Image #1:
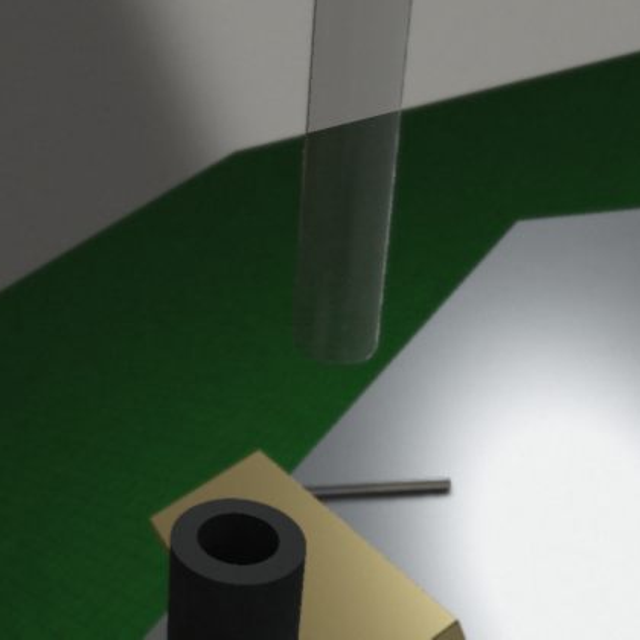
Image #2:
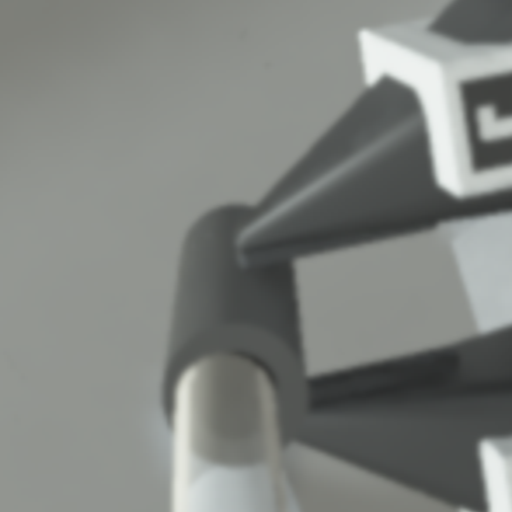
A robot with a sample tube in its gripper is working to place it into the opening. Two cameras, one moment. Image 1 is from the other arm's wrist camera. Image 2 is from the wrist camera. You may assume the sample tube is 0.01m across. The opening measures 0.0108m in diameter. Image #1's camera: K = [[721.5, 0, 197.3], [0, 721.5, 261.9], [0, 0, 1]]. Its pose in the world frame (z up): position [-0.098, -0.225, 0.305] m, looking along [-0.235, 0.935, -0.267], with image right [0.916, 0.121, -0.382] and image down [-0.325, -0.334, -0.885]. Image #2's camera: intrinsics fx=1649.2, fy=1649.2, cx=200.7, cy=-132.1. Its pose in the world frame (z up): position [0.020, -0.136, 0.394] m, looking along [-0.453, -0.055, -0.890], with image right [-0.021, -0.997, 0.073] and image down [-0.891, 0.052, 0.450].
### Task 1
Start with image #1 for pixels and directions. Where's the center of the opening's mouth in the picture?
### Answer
(238, 537)
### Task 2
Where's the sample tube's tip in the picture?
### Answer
(333, 348)
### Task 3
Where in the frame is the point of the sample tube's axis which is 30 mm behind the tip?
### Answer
(354, 92)
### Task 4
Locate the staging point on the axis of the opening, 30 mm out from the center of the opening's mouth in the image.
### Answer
(251, 321)
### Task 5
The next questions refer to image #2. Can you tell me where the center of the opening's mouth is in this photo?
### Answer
(235, 396)
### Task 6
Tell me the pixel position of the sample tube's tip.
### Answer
(225, 397)
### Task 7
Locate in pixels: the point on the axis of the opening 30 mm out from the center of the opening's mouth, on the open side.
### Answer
(233, 503)
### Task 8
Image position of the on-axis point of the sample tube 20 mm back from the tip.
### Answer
(229, 479)
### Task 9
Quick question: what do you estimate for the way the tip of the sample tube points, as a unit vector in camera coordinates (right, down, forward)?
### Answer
[0.00, -0.06, 1.00]
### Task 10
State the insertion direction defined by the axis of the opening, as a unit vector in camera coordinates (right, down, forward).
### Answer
[0.03, -0.05, 1.00]
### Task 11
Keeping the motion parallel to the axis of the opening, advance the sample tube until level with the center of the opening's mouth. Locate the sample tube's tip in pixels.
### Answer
(227, 314)
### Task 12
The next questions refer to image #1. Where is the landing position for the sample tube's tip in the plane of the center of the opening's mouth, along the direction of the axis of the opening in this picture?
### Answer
(315, 544)
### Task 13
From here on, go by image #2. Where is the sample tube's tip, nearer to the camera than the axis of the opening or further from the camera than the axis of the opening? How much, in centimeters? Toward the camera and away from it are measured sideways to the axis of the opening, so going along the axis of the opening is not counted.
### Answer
nearer, 1.00 cm
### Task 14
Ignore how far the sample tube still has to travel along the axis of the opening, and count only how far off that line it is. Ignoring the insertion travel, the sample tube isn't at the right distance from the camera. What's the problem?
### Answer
It's too close to the camera.
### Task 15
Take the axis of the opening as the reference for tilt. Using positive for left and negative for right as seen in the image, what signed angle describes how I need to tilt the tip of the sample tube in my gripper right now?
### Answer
-2°
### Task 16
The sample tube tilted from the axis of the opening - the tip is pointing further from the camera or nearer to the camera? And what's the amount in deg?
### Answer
nearer, 1°
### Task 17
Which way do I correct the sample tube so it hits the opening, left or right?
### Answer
right
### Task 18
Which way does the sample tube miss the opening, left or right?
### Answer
left
